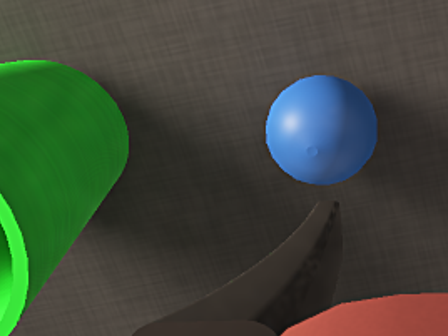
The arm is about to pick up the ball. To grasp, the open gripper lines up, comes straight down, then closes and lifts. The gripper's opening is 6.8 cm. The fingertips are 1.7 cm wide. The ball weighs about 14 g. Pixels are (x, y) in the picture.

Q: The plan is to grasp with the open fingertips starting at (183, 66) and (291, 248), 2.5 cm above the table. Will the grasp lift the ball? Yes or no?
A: No
